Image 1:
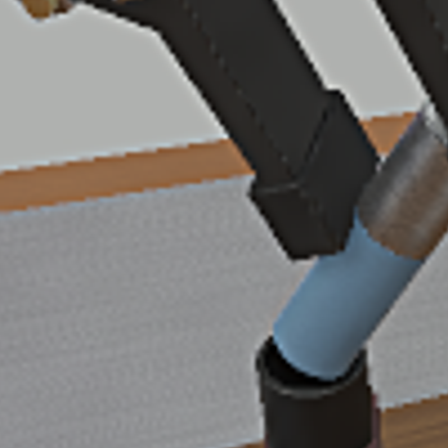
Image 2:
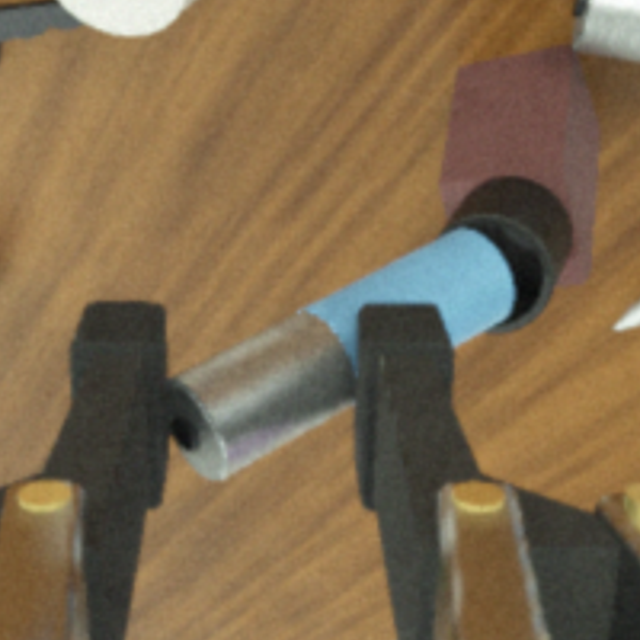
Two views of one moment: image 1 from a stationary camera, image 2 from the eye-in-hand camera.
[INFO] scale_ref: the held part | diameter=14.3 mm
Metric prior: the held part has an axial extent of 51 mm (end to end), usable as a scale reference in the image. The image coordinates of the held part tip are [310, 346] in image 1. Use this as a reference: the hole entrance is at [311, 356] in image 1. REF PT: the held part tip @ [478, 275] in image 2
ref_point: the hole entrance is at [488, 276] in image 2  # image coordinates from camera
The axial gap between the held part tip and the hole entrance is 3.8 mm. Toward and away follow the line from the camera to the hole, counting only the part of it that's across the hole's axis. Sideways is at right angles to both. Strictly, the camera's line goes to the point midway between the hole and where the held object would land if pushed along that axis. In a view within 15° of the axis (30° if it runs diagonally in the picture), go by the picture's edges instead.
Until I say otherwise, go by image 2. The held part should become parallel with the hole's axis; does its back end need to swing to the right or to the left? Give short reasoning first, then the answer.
Tip at [478, 275]
50 mm back along its center line: [190, 431]
If it were straight, that would be at [377, 450]
The difference has a component of 182.1 px to the left
At about 8.51 px/mm, that's 182.1 / 8.51 = 21.4 mm
Its back end leans asin(21.4 / 50) = 25° that way, so its tip points to the right
So: Right
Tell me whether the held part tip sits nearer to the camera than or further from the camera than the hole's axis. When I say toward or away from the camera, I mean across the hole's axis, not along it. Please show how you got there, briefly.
Image 2: tip at [478, 275], hole at [488, 276]
Image 1: tip at [310, 346], hole at [311, 356]
Let g be the gap along the axis, d the offset away from image 2's camera, and s the offset to the right in image 2
s ≈ -1.4 mm
In image 2 it looks 0.5 mm out along the axis: 0.44 g + 0.9 d + 0.01 s = 0.5
In image 1 it looks 1.7 mm out along the axis: 0.76 g + 0.45 d + 0.47 s = 1.7
Solving: g = 3.9 mm, d = -1.3 mm
So: Nearer
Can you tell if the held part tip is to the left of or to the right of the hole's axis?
Left
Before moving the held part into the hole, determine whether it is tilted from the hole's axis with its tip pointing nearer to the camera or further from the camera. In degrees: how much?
Nearer, 22°
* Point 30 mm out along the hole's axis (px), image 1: [292, 211]
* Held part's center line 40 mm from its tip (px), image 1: [431, 174]
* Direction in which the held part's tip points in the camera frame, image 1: [-0.46, 0.57, 0.67]
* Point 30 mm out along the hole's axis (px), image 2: [436, 369]
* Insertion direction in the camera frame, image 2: [0.36, -0.47, 0.81]
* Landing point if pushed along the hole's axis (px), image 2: [483, 265]
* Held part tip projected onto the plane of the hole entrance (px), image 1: [312, 363]
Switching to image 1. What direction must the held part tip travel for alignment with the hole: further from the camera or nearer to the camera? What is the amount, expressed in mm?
Further, 1.8 mm
